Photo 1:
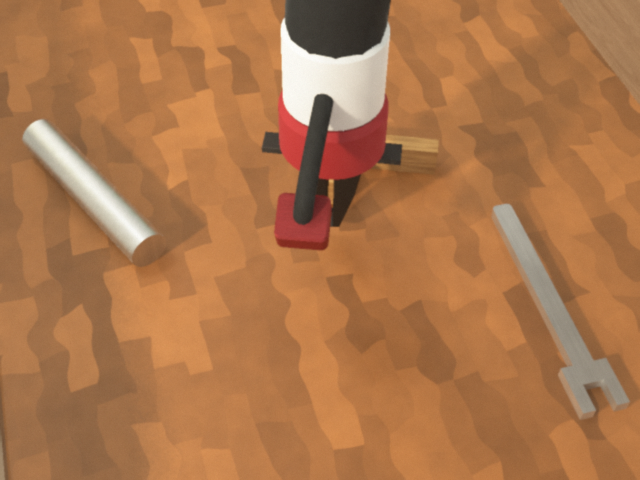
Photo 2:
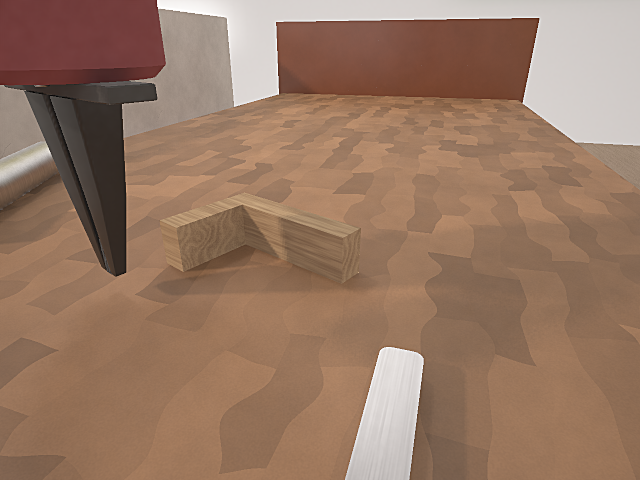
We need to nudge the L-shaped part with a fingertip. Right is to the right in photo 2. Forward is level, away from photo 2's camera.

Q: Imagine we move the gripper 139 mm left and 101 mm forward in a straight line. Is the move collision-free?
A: No
